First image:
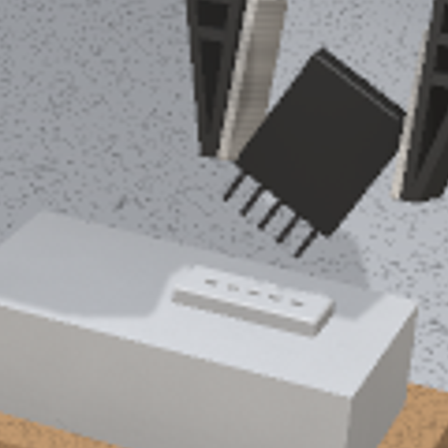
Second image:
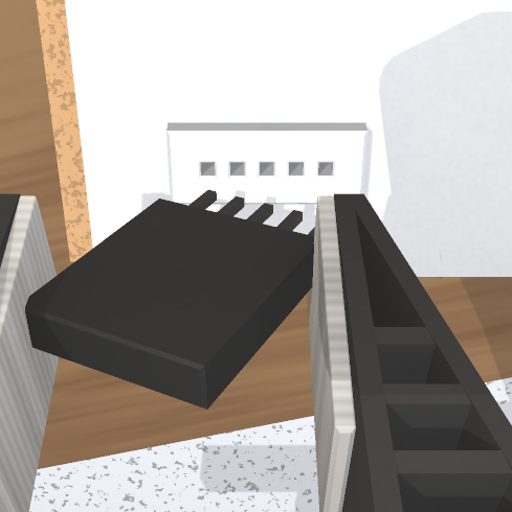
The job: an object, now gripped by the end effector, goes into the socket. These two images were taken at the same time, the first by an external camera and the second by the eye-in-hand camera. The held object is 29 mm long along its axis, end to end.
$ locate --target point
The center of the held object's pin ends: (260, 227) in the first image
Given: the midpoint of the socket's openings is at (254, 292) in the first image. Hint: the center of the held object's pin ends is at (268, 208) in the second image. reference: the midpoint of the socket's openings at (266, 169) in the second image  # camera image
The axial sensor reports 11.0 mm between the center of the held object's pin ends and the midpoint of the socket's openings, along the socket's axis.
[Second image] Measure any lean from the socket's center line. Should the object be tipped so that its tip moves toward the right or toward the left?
Its tip should move toward the left.

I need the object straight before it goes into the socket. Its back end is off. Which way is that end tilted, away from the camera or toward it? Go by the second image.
Away from the camera.

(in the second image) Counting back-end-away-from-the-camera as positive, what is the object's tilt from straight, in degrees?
2 degrees
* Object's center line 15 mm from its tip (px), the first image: (314, 156)
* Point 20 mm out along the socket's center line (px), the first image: (266, 174)
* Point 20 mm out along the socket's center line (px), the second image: (269, 247)
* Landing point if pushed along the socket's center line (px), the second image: (267, 169)
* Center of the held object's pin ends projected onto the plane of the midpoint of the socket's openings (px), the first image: (253, 292)
